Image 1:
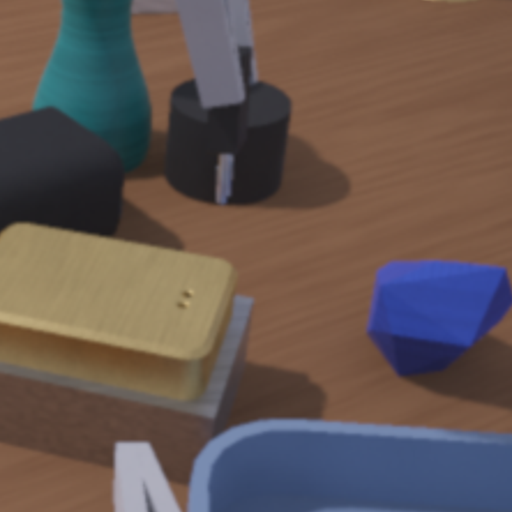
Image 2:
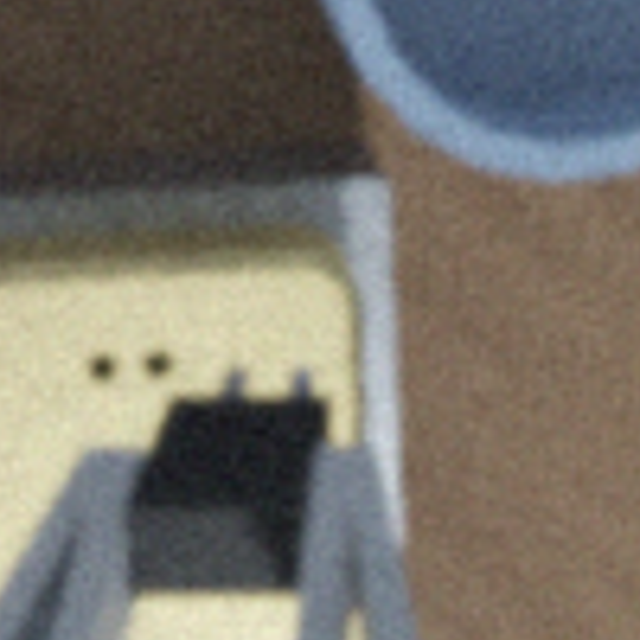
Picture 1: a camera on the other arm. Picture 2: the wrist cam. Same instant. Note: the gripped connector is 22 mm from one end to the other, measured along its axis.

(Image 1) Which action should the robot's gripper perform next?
Tilt the gripped connector's back end 3 degrees right and 10 degrees towards the camera, pivoting on its tip. Shift the gripped connector 0.0044 m left and 0.0084 m away from the camera. Then push it straight in.
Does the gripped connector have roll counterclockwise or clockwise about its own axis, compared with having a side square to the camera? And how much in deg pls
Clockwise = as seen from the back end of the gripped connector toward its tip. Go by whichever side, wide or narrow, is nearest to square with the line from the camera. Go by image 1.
Hard to tell from this view: probably between 25 degrees clockwise and 8 degrees counterclockwise. I'd look again from closer, or from another side.
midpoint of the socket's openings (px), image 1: [184, 299]
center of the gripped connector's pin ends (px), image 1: [223, 198]
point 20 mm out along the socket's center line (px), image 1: [195, 194]
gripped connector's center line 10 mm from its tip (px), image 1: [227, 134]
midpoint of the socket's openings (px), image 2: [130, 366]
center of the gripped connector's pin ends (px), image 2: [269, 377]
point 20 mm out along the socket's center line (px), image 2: [128, 463]
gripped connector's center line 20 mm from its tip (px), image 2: [224, 530]
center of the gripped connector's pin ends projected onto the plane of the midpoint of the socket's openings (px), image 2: [248, 273]
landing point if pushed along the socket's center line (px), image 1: [208, 330]
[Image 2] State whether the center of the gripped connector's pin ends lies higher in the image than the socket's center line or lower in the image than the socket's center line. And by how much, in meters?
higher, 0.0058 m
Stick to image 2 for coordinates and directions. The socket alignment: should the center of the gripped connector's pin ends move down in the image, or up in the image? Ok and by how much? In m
down, 0.0058 m
